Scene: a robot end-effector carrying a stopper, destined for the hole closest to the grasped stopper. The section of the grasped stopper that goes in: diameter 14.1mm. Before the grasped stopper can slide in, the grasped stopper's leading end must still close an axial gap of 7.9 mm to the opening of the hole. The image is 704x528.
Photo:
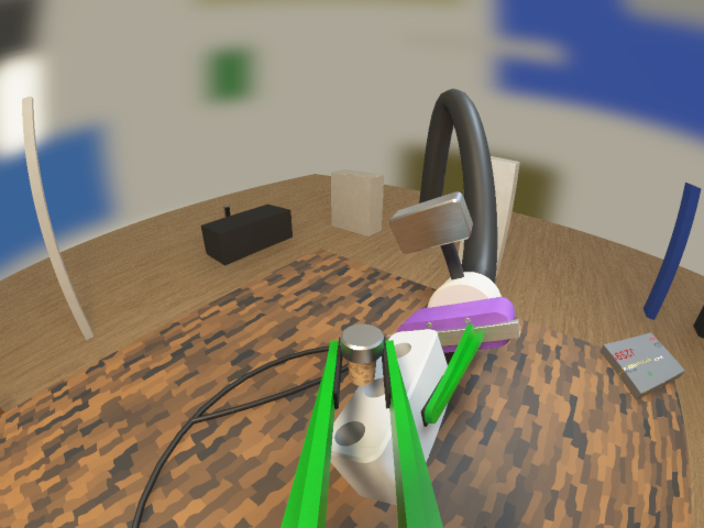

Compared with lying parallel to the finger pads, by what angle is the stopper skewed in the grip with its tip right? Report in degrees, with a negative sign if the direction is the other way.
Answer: 0
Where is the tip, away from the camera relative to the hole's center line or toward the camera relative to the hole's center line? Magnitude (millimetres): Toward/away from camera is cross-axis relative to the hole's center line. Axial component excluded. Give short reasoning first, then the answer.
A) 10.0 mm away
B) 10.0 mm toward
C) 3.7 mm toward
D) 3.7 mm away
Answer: Tip at x=362, y=377, hole at x=378, y=387
Gap along the axis ≈ 7.9 mm
Pushed straight in, it lands at x=367, y=387
Its miss has a component of 4.3 px away from the camera
Scale that way ≈ 1.16 px/mm
Offset = 4.3 / 1.16 = 3.7 mm
Answer: D
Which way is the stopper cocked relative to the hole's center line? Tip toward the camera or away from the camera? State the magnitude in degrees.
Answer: Away, 12°
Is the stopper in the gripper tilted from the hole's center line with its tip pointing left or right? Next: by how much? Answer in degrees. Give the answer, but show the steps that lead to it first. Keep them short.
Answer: Tip at x=362, y=377
20 mm back along its center line: x=362, y=346
If it were straight, that would be at x=346, y=346
The difference has a component of 13.7 px right
At about 2.12 px/mm, that's 13.7 / 2.12 = 6.5 mm
Its back end leans asin(6.5 / 20) = 19° that way, so its tip points left
Answer: Left, 19°
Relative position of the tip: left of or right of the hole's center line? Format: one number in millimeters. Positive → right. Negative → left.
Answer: -4.8
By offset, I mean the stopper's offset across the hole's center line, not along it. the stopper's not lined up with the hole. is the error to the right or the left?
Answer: to the left
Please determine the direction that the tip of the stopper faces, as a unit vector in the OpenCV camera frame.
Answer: [0.01, 0.94, 0.35]
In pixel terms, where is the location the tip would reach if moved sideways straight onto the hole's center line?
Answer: x=372, y=376
